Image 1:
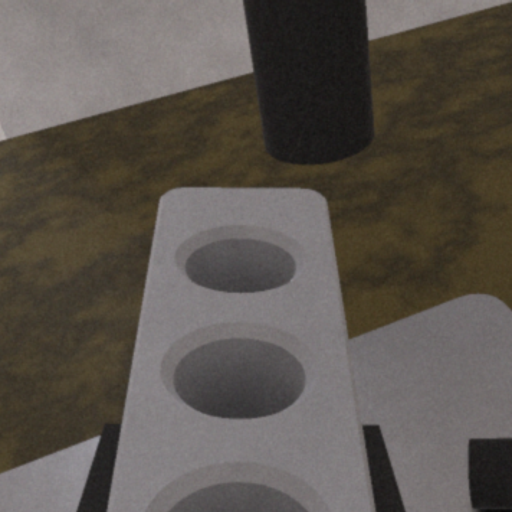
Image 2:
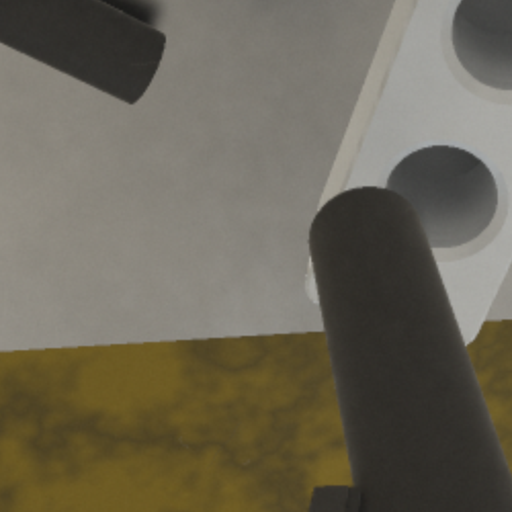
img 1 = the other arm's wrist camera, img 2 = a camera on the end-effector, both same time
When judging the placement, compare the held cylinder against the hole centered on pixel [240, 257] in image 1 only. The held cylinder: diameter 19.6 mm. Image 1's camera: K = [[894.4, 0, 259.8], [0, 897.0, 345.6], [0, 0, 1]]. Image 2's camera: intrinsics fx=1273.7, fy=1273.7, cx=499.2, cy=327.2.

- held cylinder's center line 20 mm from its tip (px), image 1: [307, 25]
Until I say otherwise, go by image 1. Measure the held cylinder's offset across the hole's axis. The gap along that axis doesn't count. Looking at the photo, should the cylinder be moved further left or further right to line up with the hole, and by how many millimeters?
Further left, 13.8 mm
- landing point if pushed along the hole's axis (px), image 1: [312, 257]
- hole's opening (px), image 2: [441, 202]
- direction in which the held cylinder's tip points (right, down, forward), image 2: [-0.21, -0.52, 0.83]
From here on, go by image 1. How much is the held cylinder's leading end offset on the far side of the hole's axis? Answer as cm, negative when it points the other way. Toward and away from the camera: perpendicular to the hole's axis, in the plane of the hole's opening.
0.05
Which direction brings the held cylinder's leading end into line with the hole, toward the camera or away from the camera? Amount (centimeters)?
toward, 0.05 cm
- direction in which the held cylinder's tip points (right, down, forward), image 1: [0.14, 0.76, 0.63]
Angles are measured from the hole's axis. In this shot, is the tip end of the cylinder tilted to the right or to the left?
It's tilted to the right.
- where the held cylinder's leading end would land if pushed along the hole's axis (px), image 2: [372, 177]
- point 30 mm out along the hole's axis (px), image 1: [241, 106]
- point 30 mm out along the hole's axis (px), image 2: [442, 280]
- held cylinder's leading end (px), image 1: [319, 137]
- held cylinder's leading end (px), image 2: [366, 238]
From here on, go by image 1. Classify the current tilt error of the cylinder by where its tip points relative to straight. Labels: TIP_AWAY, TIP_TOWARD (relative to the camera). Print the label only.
TIP_AWAY
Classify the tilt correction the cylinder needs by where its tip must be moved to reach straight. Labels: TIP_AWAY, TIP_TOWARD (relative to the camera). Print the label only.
TIP_TOWARD
